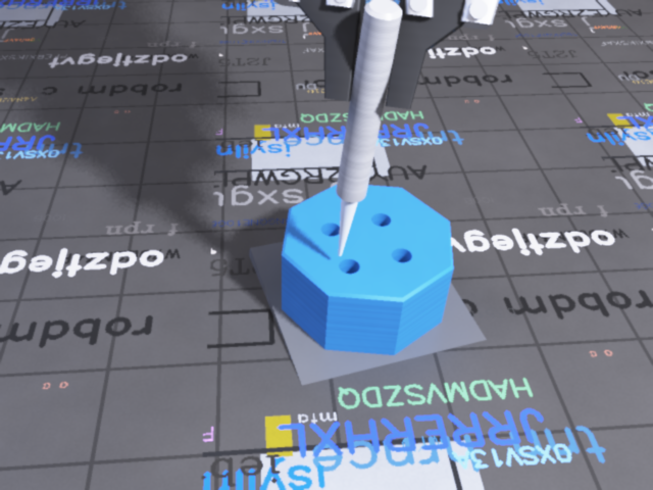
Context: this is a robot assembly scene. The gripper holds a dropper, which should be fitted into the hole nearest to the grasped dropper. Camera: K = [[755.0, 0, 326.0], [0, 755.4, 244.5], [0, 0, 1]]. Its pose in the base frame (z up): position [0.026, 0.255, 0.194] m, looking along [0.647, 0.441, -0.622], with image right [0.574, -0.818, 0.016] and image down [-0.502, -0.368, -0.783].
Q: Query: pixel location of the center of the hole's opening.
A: (349, 266)
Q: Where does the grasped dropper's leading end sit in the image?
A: (339, 254)
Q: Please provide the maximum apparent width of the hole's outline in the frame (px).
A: 21 px
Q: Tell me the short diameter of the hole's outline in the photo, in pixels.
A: 15 px
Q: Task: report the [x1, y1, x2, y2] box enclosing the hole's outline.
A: [338, 259, 359, 273]
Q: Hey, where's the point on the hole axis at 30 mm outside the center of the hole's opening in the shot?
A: (355, 197)
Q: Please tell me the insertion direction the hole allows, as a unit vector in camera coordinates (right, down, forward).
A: [-0.04, 0.73, 0.69]
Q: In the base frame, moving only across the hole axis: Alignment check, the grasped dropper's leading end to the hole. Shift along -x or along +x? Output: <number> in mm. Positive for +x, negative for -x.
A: +2.0
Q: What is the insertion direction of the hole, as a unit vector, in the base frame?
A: [0.05, 0.07, -1.00]
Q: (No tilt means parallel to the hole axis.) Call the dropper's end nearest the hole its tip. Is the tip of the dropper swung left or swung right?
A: It's swung left.
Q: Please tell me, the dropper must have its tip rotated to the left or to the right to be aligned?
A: To the right.
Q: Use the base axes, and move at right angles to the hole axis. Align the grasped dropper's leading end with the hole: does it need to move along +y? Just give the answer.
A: no
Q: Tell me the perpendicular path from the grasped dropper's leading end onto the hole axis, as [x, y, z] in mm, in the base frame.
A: [2.0, -2.9, -0.1]
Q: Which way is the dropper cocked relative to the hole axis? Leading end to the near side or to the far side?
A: far side
